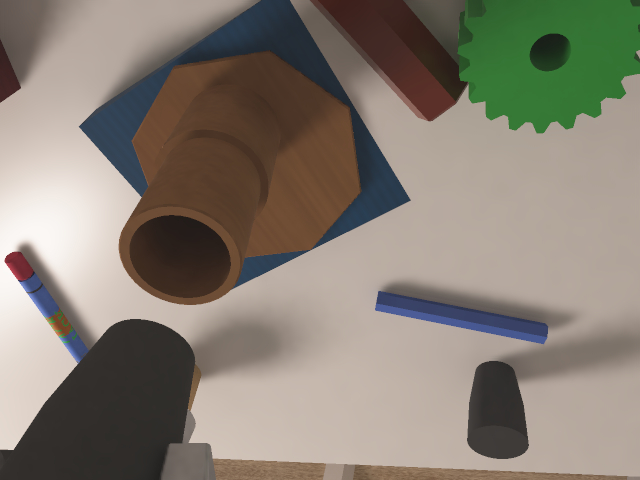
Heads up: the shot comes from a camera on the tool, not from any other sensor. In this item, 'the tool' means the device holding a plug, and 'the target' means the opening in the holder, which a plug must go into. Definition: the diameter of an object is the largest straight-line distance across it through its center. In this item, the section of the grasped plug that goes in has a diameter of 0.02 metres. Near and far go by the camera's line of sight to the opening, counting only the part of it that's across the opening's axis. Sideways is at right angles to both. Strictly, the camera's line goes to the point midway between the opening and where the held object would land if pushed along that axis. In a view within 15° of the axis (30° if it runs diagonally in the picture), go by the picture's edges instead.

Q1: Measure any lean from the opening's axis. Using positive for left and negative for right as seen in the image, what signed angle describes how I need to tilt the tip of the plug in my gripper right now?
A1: 3°

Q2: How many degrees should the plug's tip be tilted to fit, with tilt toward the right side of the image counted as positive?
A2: -3°

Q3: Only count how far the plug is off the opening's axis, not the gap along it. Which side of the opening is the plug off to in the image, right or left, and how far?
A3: Right, 1.1 mm

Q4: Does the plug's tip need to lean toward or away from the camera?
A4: It needs to lean away from the camera.

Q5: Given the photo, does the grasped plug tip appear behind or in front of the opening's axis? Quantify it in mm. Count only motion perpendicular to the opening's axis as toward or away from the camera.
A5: In front, 0.9 mm

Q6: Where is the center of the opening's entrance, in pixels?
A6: (180, 258)

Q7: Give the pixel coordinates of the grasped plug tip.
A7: (148, 353)

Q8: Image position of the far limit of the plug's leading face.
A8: (137, 380)

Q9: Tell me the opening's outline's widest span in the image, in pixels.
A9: 104 px

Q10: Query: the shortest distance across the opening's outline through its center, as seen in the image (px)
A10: 80 px

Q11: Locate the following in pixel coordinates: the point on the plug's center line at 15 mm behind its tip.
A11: (112, 433)

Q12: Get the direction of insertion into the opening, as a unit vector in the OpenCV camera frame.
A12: [0.04, -0.55, 0.83]

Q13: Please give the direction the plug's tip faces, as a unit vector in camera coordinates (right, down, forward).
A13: [0.10, -0.58, 0.81]

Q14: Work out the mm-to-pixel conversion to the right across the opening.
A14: 5.1

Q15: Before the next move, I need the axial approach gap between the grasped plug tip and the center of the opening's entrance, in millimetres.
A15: 27.0 mm

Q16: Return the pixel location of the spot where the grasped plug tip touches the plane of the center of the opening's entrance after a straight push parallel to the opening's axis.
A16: (186, 257)
